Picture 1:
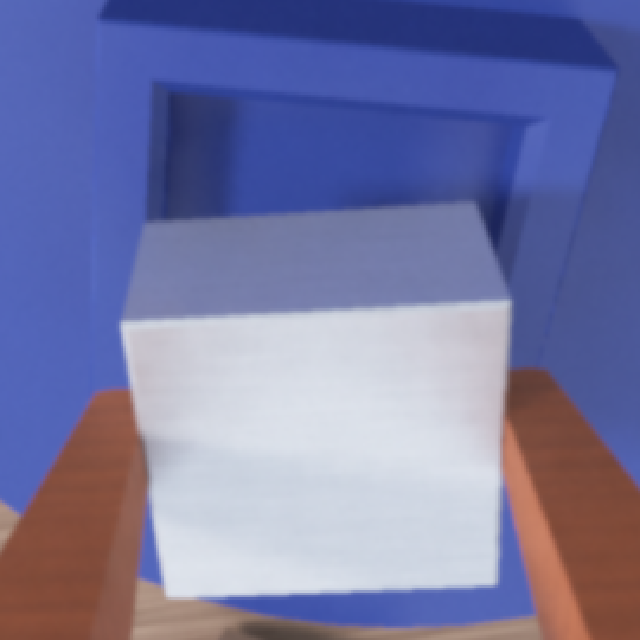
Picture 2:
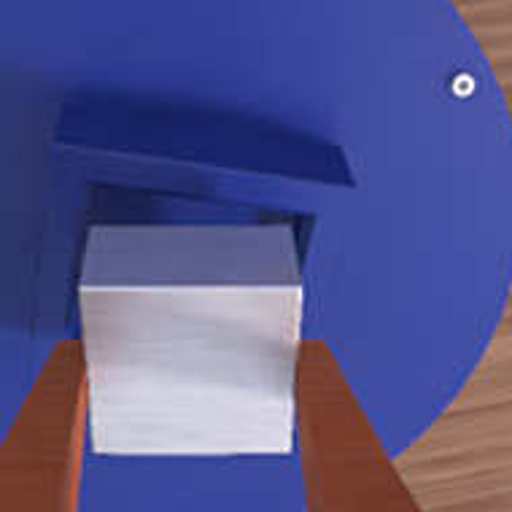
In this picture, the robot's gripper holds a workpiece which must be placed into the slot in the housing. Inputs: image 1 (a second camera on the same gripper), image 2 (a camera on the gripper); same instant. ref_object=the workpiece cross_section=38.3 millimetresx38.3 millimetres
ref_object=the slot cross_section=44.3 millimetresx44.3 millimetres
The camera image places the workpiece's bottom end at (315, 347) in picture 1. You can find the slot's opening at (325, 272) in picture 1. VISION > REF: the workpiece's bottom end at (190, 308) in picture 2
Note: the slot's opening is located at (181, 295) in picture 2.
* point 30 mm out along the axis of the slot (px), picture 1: (332, 409)
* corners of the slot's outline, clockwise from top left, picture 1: (167, 97), (529, 132), (460, 421), (151, 391)
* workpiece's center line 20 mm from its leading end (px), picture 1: (321, 449)
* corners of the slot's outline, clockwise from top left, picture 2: (90, 189), (305, 220), (261, 387), (68, 363)
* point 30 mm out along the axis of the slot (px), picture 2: (183, 383)
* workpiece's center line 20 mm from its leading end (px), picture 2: (190, 368)
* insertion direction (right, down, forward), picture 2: [-0.03, -0.46, 0.89]
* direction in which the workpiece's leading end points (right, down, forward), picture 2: [-0.01, -0.46, 0.89]
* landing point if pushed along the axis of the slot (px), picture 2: (189, 278)
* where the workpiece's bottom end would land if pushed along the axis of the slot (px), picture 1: (314, 301)
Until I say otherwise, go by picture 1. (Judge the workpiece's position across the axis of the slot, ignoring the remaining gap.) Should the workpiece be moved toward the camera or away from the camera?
toward the camera
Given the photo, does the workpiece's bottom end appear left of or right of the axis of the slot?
left
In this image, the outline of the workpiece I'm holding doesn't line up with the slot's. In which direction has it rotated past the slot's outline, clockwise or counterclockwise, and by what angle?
Counterclockwise, 10°.
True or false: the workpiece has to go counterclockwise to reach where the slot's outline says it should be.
False.
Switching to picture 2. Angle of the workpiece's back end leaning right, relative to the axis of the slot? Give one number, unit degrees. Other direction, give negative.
-1
